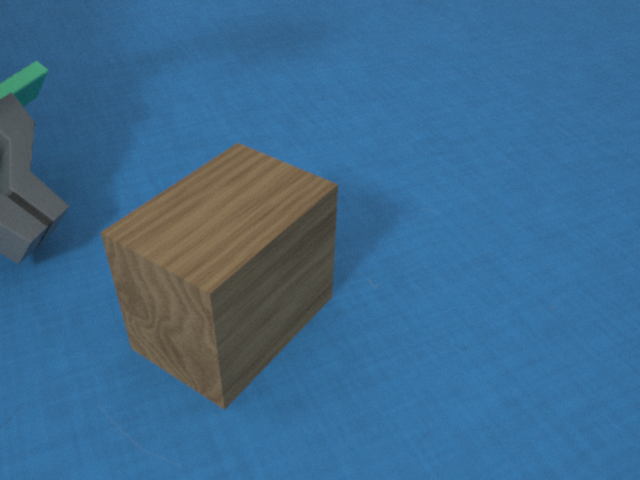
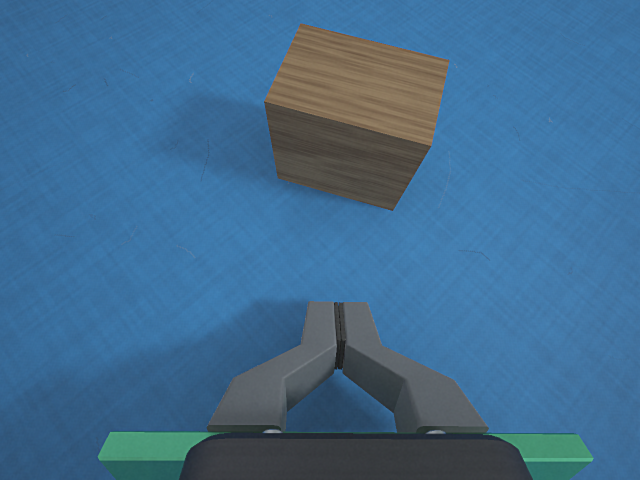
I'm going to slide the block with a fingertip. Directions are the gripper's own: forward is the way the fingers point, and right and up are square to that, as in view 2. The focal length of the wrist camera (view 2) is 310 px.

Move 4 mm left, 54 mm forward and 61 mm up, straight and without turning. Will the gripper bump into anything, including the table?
Yes
